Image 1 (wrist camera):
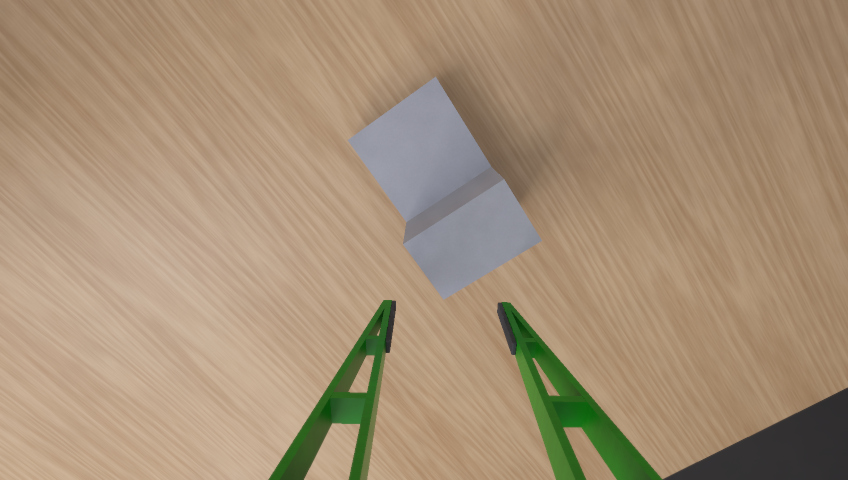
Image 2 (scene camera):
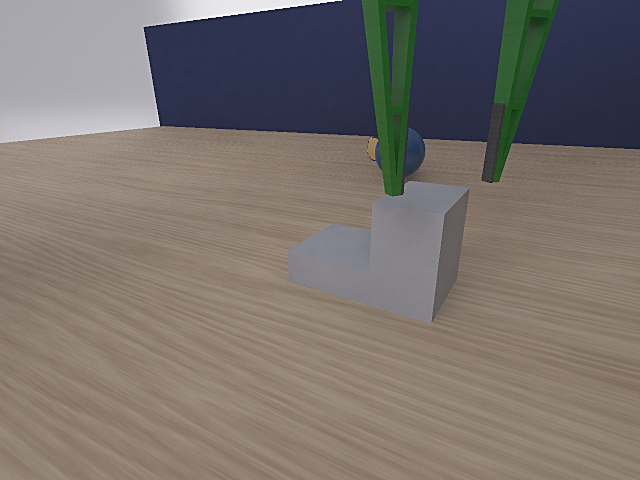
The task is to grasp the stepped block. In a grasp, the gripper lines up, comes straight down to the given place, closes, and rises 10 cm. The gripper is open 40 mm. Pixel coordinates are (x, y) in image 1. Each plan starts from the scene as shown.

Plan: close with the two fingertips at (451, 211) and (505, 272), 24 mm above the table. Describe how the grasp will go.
A finger hits the stepped block on the way in.

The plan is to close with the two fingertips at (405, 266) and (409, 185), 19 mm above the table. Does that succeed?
No

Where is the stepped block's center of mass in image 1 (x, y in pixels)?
(449, 198)

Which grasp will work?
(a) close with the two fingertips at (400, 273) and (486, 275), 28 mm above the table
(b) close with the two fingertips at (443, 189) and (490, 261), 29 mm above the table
(b)

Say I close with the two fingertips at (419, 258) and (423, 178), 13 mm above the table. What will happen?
A finger hits the stepped block on the way in.

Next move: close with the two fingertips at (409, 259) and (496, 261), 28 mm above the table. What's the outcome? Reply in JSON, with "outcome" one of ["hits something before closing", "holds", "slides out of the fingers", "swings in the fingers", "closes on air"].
{"outcome": "slides out of the fingers"}

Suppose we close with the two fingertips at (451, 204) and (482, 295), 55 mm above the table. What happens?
The fingers miss it, and close on air.

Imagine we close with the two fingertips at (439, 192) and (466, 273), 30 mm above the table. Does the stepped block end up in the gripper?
Yes

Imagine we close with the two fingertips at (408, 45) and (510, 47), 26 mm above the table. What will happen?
The fingers miss it, and close on air.

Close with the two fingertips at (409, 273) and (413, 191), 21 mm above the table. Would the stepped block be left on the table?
Yes
